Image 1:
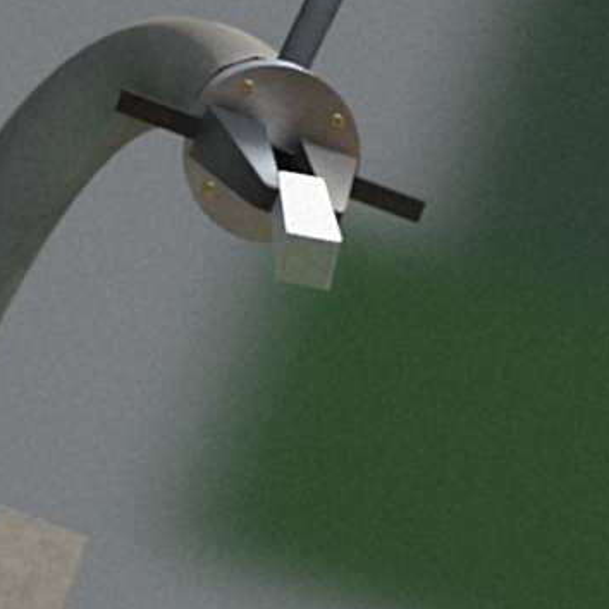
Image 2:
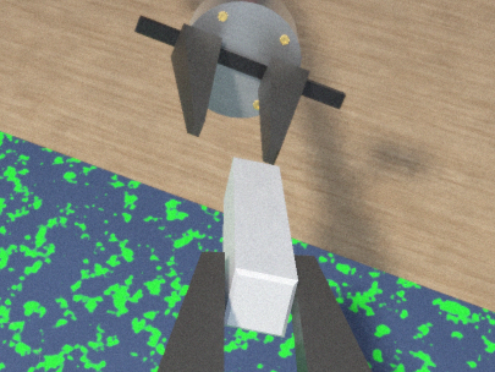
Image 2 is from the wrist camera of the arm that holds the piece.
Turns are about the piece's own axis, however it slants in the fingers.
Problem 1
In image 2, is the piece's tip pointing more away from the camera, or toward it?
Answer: Away

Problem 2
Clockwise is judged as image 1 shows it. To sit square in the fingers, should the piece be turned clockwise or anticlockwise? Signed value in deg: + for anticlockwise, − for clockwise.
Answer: -10

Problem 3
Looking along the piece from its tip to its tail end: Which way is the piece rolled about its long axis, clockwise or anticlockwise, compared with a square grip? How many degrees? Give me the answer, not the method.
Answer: Anticlockwise, 10°

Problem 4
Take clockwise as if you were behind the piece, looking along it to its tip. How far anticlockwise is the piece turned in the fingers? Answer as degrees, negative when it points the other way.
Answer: -10
